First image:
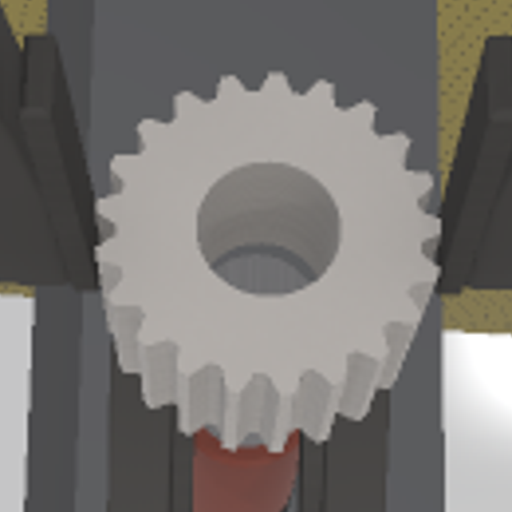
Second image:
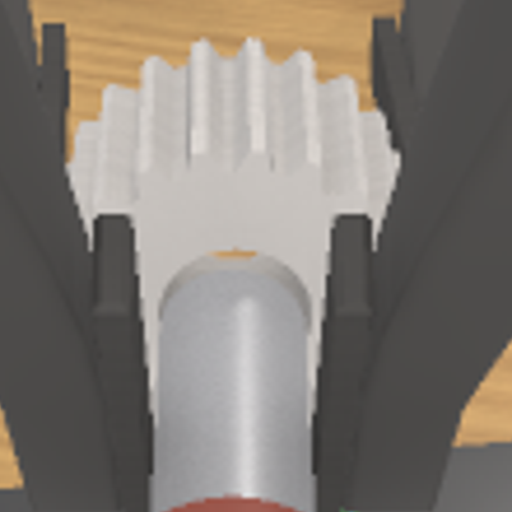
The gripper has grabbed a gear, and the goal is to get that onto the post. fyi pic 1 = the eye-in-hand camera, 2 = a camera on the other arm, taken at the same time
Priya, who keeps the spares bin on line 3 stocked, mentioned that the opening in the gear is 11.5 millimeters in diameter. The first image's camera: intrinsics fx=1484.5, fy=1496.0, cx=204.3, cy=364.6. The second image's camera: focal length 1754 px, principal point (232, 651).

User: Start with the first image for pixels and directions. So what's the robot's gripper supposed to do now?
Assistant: It's lined up and straight, so slide it straight on.
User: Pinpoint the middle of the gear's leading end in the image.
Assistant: (260, 302)
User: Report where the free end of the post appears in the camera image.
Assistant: (257, 310)
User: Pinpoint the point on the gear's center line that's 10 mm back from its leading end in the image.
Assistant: (265, 259)
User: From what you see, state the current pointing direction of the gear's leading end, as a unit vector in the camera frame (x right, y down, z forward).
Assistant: [0.00, 0.32, 0.95]
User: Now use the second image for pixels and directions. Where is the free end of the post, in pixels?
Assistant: (232, 331)
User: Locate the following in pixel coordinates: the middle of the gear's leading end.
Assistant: (235, 316)
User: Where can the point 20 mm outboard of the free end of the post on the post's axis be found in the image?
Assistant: (232, 187)
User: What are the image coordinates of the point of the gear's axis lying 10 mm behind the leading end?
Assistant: (234, 242)
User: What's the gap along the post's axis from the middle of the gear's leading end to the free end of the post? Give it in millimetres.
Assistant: 2 mm
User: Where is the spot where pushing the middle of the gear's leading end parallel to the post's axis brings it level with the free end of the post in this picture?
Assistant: (235, 331)
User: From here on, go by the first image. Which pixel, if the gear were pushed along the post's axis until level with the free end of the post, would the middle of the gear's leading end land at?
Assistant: (259, 310)
